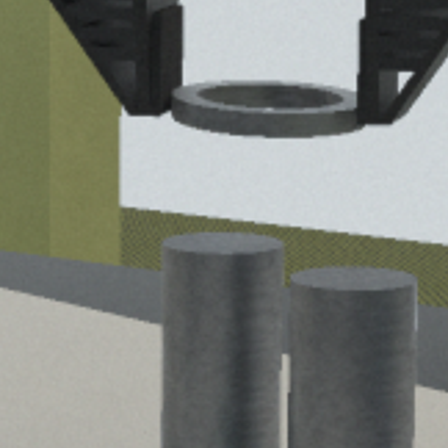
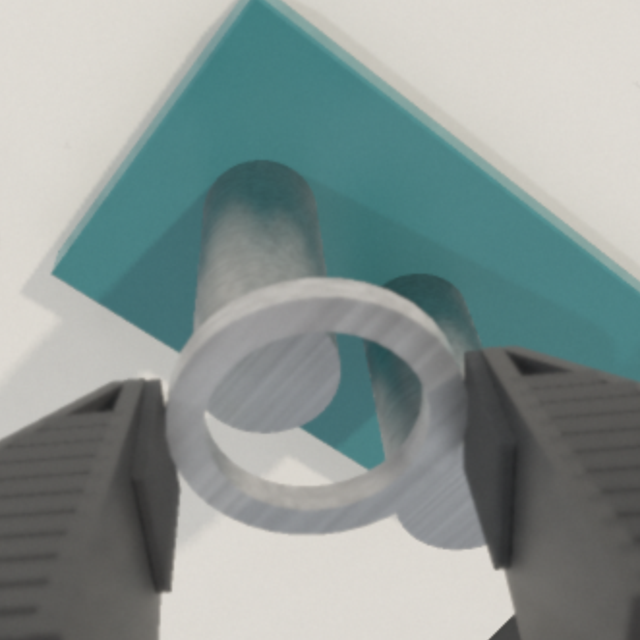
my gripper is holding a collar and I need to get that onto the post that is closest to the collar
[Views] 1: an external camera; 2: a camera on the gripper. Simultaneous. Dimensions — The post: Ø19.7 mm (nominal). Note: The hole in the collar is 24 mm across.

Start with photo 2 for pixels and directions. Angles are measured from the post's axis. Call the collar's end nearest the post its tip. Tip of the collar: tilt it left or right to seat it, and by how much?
Right by 2°
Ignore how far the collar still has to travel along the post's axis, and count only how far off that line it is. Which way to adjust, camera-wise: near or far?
Far.
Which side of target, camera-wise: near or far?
Near.
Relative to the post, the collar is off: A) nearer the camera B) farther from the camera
A
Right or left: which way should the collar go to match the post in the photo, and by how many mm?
Left, 5.4 mm
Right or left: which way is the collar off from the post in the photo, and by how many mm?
Right, 5.4 mm
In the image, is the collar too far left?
No
